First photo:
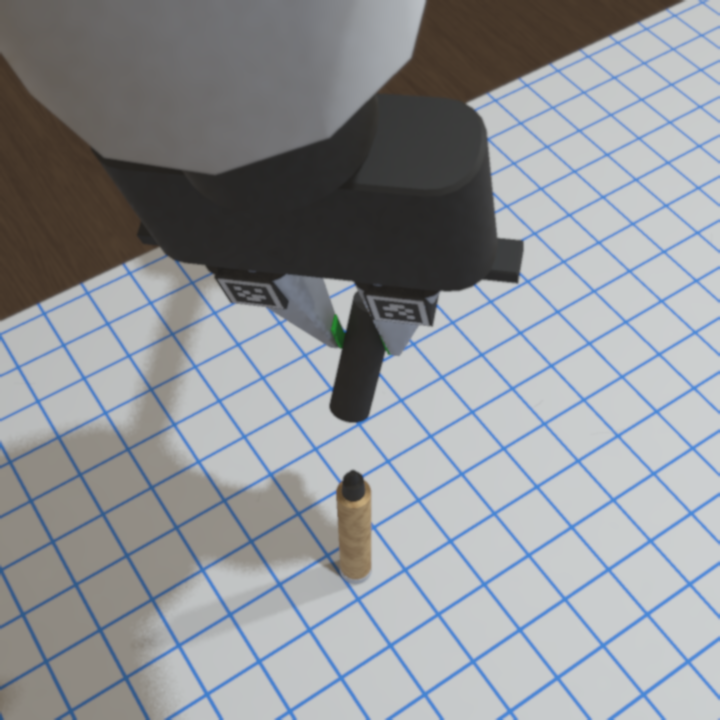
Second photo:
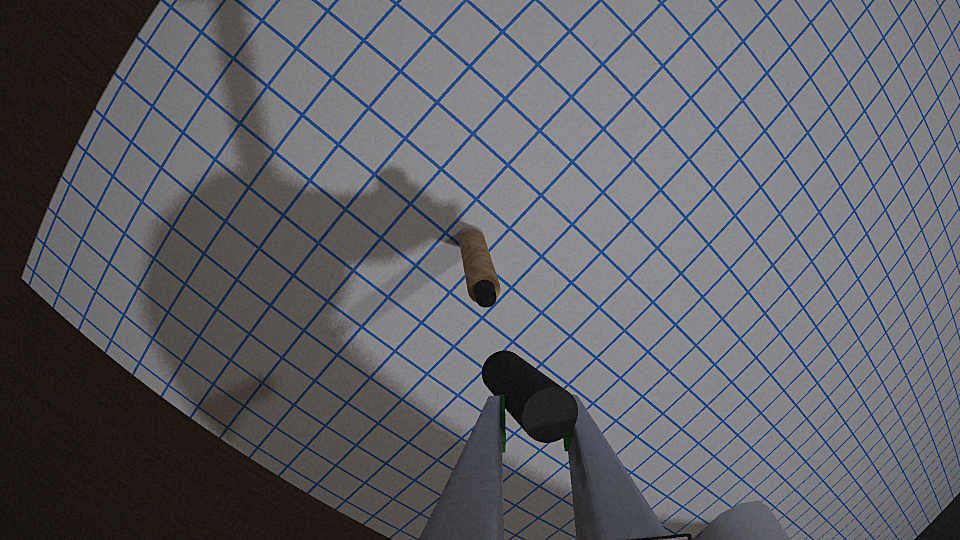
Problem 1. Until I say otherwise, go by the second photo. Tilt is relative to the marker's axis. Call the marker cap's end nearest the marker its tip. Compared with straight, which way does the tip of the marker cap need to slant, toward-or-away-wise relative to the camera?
Toward the camera
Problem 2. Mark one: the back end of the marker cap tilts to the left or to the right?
right
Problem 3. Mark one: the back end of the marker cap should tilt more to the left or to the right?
left
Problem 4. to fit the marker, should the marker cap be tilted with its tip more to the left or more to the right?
right
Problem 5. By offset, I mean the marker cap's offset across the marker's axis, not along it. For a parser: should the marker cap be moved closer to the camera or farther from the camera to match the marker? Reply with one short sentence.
It should be moved closer to the camera.
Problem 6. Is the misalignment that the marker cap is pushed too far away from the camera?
Yes
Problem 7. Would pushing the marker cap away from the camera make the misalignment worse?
Yes
